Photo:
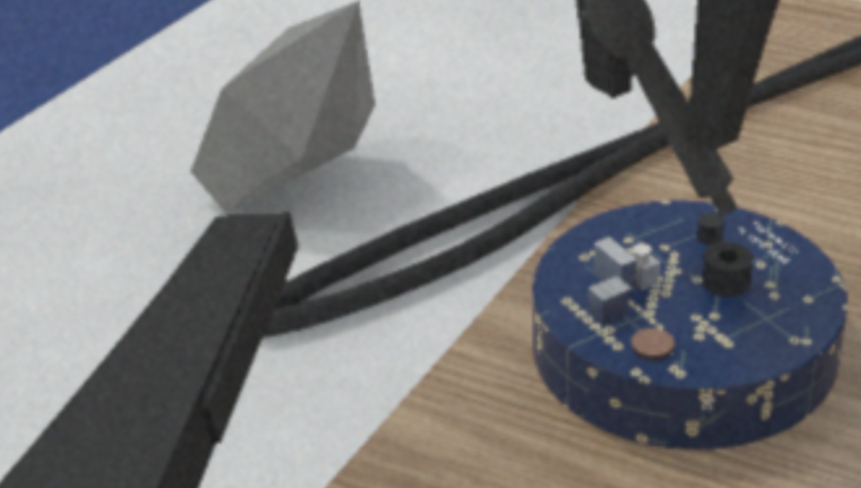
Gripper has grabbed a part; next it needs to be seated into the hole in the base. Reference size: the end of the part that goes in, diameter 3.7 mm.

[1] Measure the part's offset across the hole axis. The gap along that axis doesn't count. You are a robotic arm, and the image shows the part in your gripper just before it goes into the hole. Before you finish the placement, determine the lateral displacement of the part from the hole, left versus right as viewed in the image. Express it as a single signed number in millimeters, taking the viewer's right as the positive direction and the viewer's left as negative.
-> -1 mm
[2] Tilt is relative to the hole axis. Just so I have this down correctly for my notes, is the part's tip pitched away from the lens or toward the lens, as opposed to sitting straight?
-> Toward
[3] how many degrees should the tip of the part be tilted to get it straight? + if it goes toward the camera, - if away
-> -10.1°
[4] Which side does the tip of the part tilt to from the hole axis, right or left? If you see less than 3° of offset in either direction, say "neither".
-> right
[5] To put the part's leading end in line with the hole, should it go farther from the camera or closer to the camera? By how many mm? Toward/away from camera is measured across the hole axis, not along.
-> 1 mm farther
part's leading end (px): (728, 210)
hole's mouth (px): (728, 255)
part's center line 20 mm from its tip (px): (676, 117)
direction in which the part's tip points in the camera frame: [0.46, 0.85, 0.25]
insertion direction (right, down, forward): [-0.08, 0.88, 0.46]
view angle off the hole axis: 55.7°
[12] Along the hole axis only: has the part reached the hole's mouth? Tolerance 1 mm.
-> no
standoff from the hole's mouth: 10 mm
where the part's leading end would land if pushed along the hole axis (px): (724, 258)
